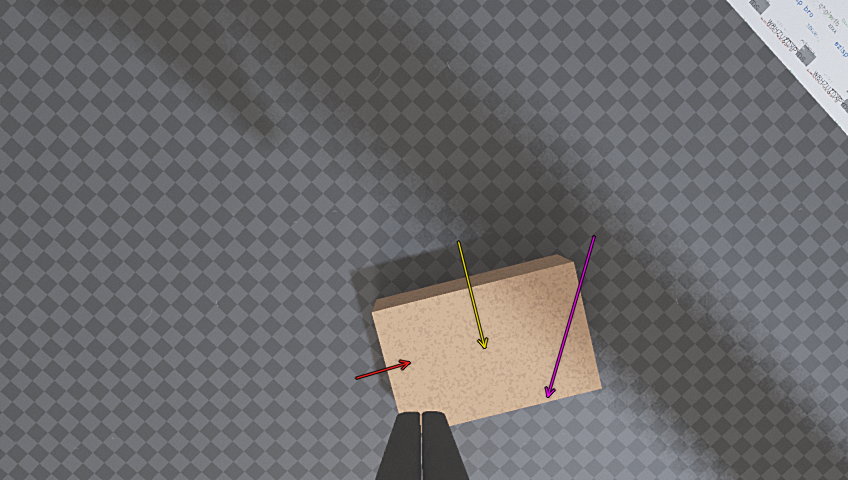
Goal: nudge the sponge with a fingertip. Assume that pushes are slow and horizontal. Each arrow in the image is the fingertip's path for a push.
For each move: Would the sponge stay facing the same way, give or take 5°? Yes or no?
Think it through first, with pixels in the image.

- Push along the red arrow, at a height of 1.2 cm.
Center of mass: [484, 341]
Path: [356, 378] to [408, 362]
The line of the push goes through the center of mass.
That leaves almost no lever to turn it.
Answer: Yes
